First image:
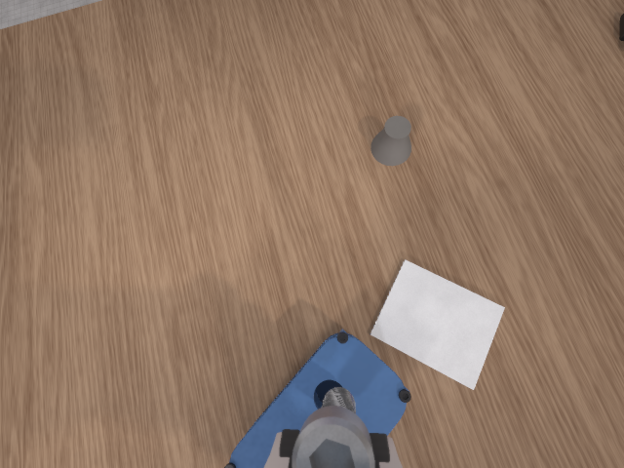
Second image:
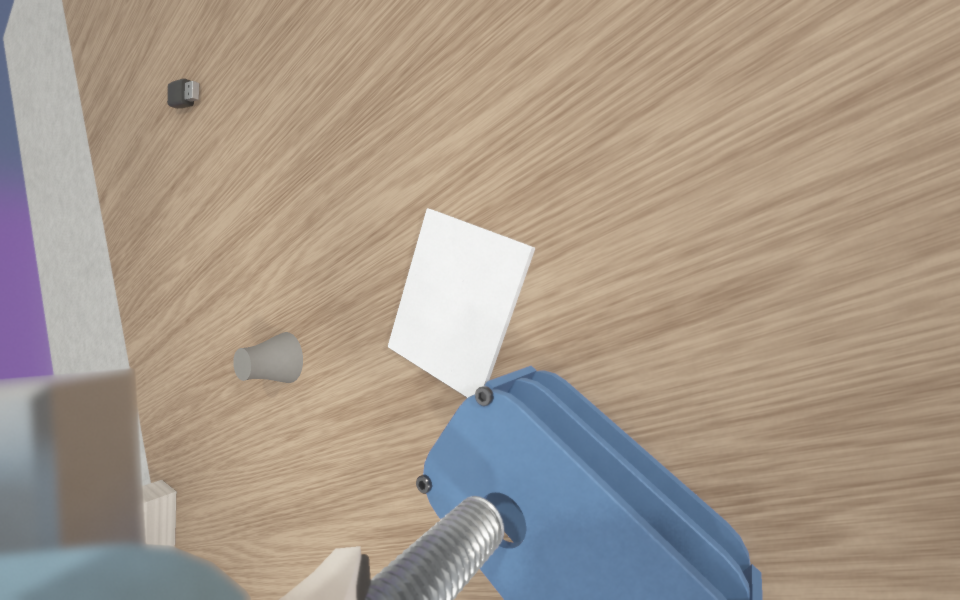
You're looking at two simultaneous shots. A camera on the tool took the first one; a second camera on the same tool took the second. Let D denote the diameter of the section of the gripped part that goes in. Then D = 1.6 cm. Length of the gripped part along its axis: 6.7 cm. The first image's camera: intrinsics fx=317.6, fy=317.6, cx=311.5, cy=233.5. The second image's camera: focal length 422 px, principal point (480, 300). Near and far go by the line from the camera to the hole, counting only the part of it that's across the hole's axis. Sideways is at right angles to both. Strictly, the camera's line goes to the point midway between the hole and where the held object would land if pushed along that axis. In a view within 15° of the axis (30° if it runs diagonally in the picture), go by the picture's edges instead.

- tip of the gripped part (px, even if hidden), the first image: (339, 403)
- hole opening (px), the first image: (329, 397)
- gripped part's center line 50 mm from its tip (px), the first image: (335, 442)
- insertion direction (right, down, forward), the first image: [0.07, 0.26, 0.96]
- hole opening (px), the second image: (501, 520)
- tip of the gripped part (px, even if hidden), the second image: (481, 521)
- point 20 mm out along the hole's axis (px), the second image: (465, 554)
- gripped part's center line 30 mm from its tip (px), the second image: (415, 588)
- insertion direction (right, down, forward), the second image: [0.54, -0.03, 0.84]
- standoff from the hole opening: 11.3 mm
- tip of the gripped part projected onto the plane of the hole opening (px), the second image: (500, 504)
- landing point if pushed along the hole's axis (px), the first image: (338, 398)

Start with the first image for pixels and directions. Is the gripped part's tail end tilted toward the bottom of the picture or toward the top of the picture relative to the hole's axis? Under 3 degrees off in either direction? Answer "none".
none

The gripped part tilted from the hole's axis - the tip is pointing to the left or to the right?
right

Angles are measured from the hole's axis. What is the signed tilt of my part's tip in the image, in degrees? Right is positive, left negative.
3°
